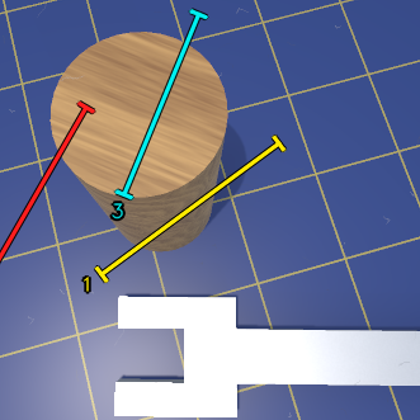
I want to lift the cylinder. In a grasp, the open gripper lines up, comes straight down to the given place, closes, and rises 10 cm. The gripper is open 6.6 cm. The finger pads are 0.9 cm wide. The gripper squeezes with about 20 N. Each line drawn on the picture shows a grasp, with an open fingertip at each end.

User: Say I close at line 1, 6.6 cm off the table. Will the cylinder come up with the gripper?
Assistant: No
